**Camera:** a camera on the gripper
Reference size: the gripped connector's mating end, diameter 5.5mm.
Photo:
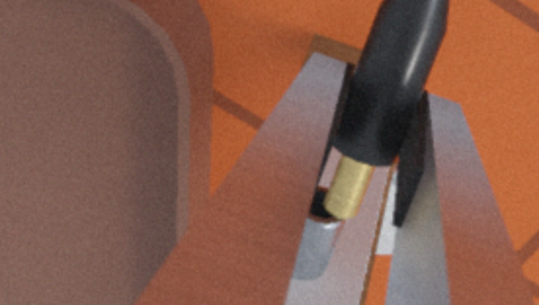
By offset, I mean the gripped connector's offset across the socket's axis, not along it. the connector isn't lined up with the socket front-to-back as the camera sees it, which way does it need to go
back, away from the camera
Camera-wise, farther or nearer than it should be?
Nearer
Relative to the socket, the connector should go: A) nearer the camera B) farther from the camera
B
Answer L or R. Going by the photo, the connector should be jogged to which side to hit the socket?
L
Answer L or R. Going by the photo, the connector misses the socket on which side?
R
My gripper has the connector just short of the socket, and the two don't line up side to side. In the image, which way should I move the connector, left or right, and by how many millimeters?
Left, 3.0 mm
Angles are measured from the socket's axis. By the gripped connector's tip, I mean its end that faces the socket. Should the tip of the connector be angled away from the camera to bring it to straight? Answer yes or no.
yes
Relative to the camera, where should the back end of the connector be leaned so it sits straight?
Toward the camera
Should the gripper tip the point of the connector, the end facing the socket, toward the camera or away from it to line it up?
Away from it
